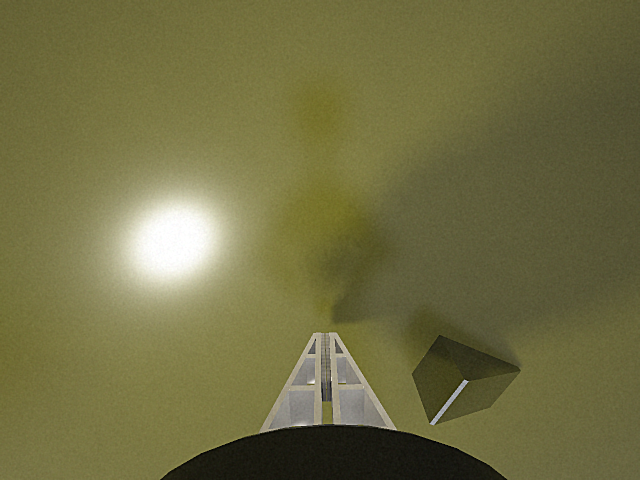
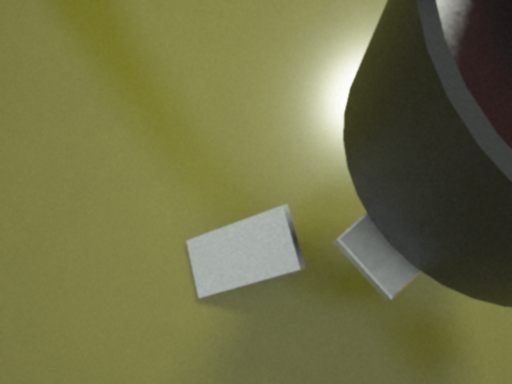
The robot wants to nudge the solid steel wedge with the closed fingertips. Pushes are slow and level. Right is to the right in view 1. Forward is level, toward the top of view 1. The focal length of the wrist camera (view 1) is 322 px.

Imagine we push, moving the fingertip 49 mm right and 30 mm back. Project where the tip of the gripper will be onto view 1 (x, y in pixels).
(434, 397)

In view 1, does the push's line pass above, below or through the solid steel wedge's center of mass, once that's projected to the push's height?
Below it

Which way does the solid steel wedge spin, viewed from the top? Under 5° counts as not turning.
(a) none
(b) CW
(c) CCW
c
